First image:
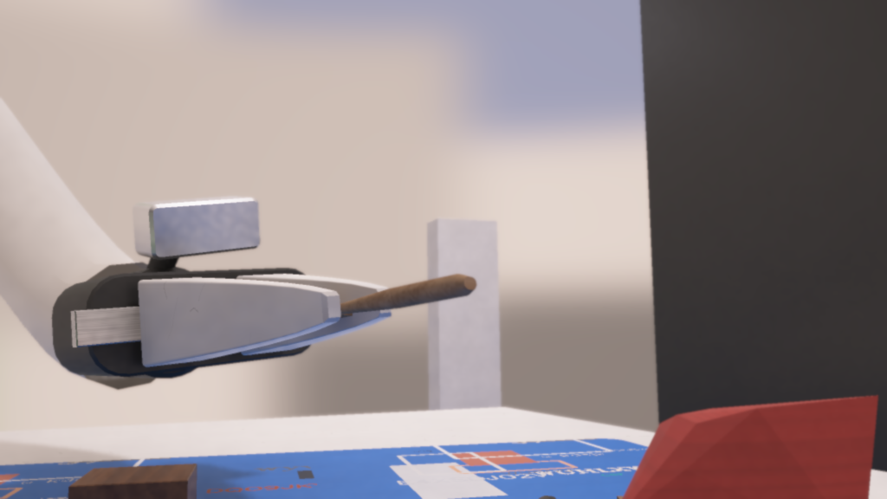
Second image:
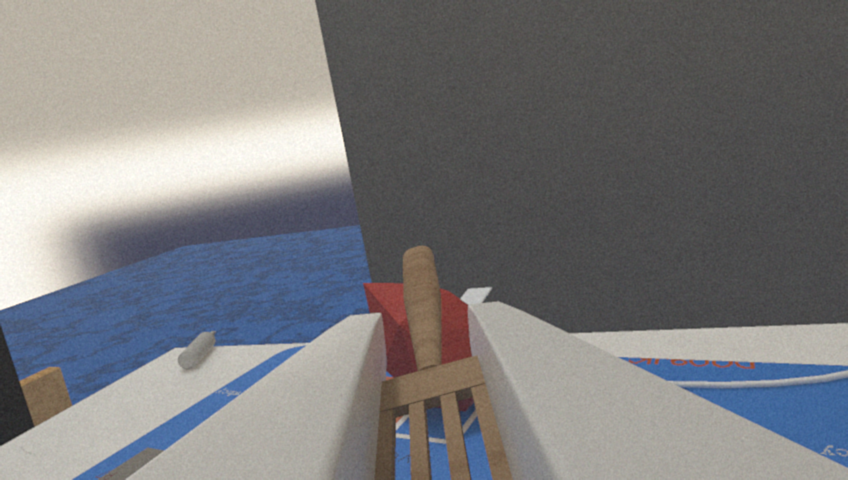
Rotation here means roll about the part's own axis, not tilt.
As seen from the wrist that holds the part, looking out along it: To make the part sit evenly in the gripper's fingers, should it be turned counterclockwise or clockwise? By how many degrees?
Clockwise, 11°
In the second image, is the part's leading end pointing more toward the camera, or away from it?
Away
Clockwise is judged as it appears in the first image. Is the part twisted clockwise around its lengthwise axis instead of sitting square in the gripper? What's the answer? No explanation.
Yes
